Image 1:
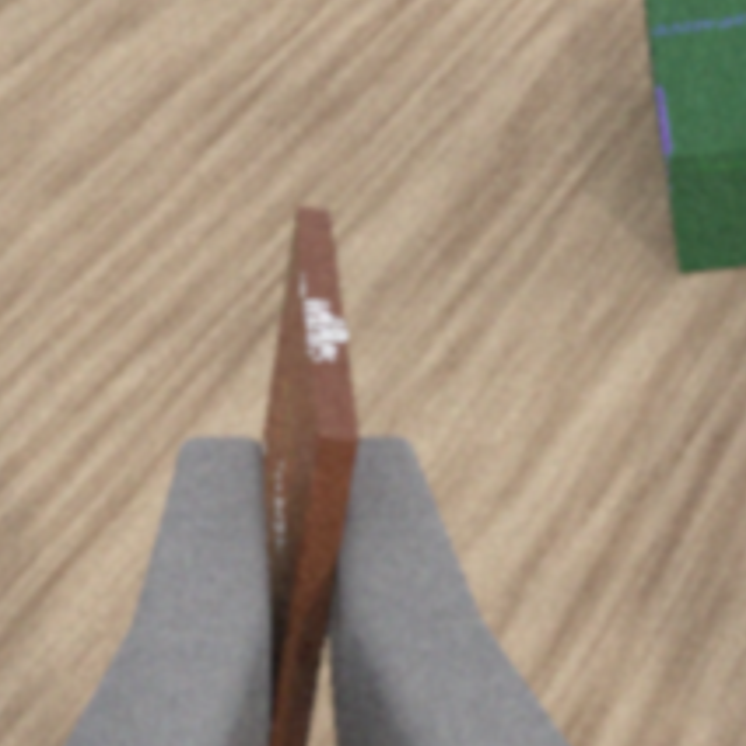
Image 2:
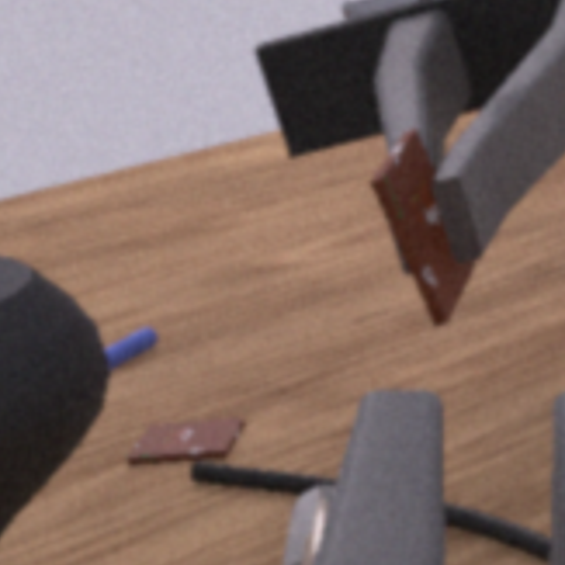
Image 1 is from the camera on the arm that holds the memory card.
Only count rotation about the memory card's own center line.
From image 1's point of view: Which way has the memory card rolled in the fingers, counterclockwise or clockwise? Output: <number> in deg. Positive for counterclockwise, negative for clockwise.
-7.2
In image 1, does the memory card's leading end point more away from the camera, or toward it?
Away
